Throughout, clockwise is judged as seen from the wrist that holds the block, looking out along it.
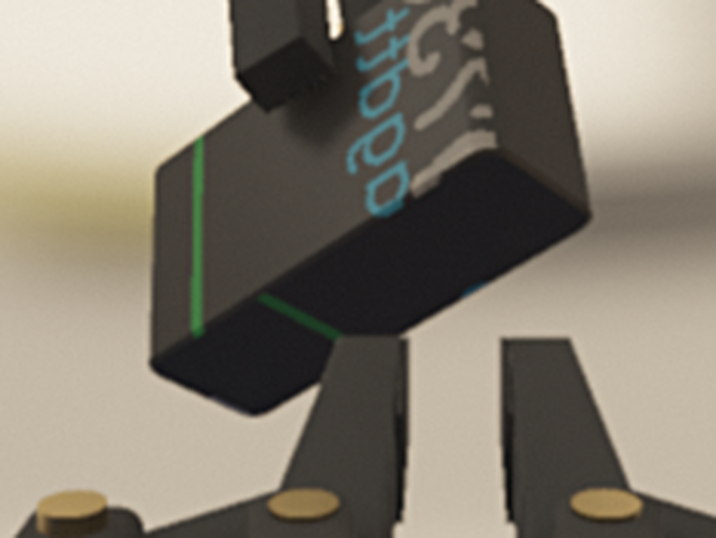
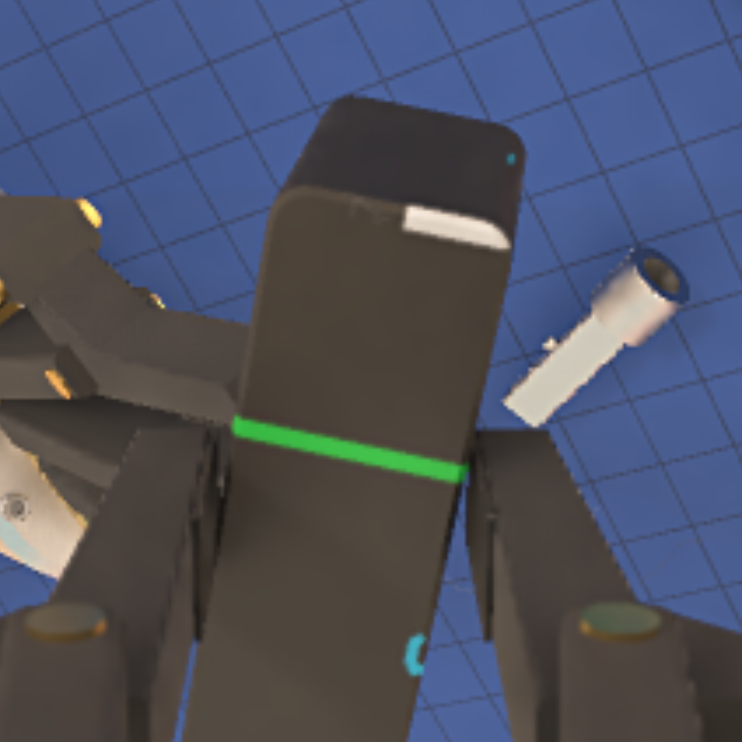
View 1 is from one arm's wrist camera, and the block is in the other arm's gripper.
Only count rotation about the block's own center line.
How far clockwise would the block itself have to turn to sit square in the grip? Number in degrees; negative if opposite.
-10
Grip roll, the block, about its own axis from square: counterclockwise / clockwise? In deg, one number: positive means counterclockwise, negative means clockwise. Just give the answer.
-10
